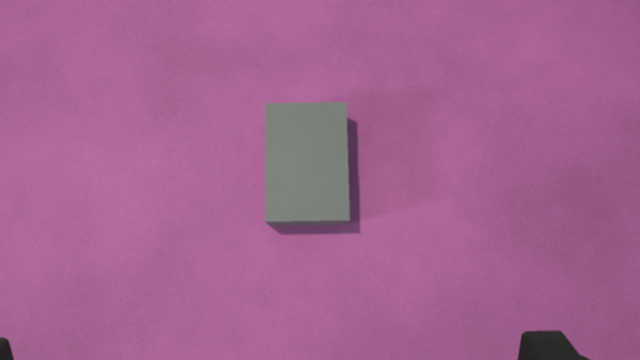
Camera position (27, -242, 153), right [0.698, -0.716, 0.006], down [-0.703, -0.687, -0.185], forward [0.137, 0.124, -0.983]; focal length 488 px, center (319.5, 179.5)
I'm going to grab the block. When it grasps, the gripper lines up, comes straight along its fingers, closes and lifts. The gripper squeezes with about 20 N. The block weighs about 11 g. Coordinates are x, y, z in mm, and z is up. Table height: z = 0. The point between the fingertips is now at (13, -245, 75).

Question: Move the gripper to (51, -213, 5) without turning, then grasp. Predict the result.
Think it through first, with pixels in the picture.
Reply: Open fingertips: (182, 151) and (425, 148)
Their height above the table: 5 mm
Way in: clear.
The fingers overlap it by 12 mm from their tips.
Width at the pads: 23 mm
Once gripped, the pads press on it head-on.
Weight: about 11 g
Center of mass: (307, 165)
The pads can hold that.
Answer: It's held firmly, and lifts cleanly.
